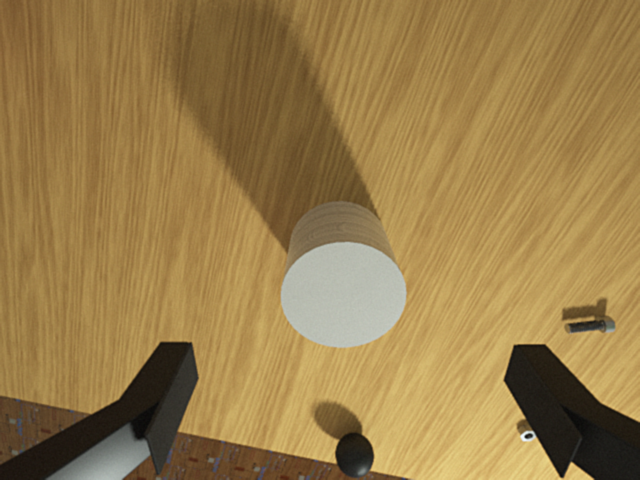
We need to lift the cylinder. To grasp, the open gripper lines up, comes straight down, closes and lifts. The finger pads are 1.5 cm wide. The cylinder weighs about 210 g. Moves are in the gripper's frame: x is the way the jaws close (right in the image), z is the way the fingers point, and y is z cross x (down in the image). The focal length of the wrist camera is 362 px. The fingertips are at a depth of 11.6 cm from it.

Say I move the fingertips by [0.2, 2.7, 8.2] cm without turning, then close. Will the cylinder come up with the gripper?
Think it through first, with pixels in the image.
Open fingertips: [253, 291] and [432, 292]
Their height above the table: 6.0 cm
Way in: clear.
The fingers overlap it by 0.4 cm from their tips.
Width at the pads: 6.8 cm
Once gripped, the pads press on it head-on.
Weight: about 210 g
Center of mass: [340, 269], 0.2 cm horizontally from the middle of where it's gripped
The pads can hold that.
Answer: Yes.

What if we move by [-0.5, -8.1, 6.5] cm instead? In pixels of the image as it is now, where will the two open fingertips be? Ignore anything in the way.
[206, 80] and [463, 81]

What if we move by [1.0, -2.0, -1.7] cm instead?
[204, 349] and [595, 352]

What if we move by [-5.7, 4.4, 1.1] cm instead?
[77, 424] and [327, 426]

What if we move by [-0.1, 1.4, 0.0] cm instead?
[200, 392] and [497, 394]

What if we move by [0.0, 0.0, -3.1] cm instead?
[156, 451] and [566, 454]

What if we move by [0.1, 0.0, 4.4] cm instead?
[231, 285] and [463, 287]

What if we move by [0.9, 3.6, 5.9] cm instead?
[259, 330] and [456, 331]

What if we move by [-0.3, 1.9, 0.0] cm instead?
[195, 401] and [487, 403]
